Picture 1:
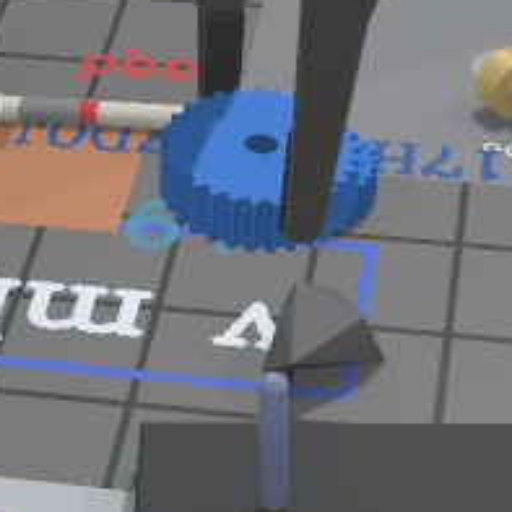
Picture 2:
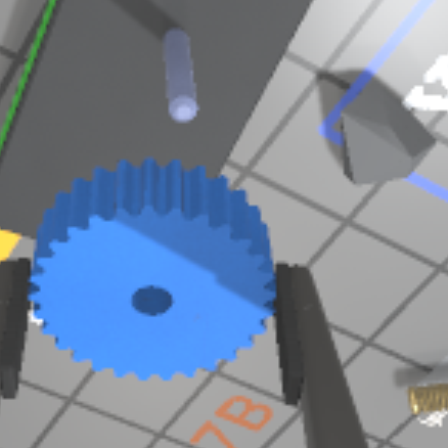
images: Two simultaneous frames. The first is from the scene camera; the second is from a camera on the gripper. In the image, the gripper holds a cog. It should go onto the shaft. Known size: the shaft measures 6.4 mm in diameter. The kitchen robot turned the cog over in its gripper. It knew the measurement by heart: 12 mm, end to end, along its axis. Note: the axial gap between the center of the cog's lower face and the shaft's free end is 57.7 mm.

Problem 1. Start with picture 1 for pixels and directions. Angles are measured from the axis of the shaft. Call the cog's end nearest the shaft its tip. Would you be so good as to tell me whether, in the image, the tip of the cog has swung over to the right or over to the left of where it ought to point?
It has swung 5° over to the left.

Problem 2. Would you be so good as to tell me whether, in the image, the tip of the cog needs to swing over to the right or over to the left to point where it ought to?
It needs to swing 5° over to the right.

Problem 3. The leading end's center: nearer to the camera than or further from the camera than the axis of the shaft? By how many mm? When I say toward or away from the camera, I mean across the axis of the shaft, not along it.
10.3 mm nearer

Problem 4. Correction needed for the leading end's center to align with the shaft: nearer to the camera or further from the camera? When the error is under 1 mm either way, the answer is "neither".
Further
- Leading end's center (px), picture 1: (256, 191)
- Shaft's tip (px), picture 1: (273, 377)
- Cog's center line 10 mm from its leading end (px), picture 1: (260, 151)
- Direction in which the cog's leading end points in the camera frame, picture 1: [-0.03, 0.82, 0.57]
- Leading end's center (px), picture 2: (152, 250)
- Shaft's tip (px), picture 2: (183, 112)
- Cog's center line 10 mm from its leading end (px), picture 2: (152, 293)
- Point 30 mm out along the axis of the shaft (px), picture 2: (191, 188)
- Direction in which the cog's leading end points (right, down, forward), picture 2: [0.03, -0.64, 0.77]
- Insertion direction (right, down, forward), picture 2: [0.00, -0.58, 0.82]
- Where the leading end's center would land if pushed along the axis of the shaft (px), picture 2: (145, 86)
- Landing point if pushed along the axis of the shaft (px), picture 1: (259, 409)
